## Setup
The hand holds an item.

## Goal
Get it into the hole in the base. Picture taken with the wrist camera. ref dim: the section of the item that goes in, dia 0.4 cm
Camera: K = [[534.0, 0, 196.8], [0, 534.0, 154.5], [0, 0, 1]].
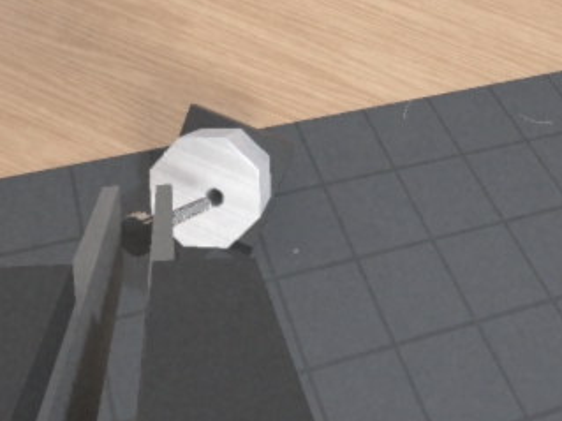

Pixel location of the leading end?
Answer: (205, 203)
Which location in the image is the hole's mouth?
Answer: (213, 198)
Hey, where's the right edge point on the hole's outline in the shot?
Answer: (222, 198)
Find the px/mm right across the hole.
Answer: 3.3
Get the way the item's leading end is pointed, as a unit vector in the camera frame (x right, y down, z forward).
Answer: [0.51, -0.15, 0.85]
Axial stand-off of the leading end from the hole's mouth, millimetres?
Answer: 11 mm
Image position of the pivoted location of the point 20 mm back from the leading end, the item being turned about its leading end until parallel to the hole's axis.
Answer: (186, 222)
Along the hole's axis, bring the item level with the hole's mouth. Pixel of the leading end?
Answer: (213, 195)
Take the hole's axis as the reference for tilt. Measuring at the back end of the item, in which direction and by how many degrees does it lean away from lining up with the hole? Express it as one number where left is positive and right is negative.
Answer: +17°
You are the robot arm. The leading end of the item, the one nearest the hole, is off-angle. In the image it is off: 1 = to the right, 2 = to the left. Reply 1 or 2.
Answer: 1
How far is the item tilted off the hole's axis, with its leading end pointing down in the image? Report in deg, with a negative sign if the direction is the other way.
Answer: -1
